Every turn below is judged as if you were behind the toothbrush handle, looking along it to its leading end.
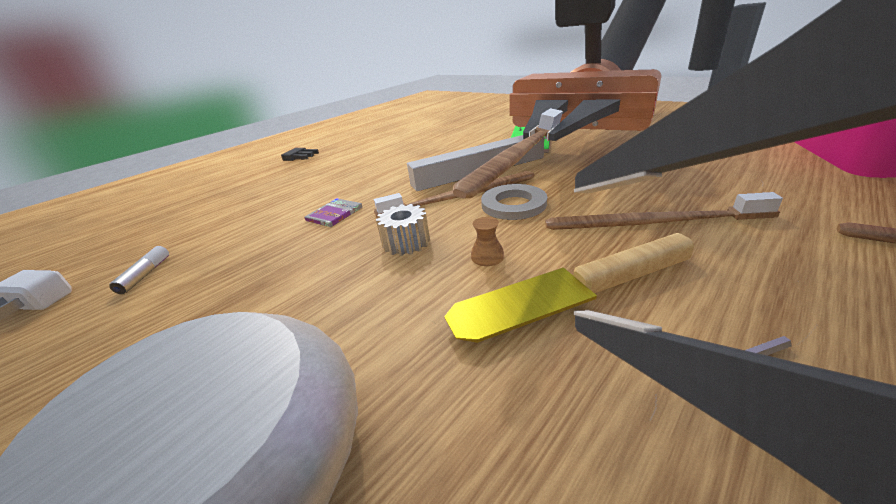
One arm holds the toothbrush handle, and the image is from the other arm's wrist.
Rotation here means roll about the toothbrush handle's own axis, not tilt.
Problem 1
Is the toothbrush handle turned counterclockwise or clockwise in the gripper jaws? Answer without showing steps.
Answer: Counterclockwise
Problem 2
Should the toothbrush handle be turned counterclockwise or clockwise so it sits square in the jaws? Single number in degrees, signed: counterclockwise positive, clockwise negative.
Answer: -11
